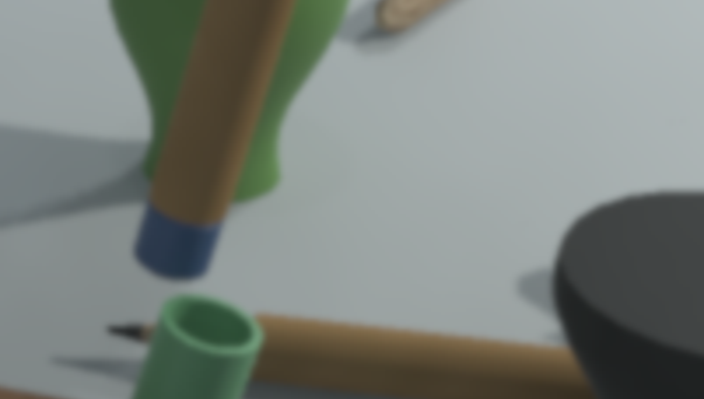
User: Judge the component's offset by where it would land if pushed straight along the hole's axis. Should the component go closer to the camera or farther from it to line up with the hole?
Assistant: Closer
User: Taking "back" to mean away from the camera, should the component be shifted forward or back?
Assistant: forward
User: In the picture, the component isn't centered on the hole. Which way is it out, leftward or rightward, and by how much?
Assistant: Leftward, 9.7 mm
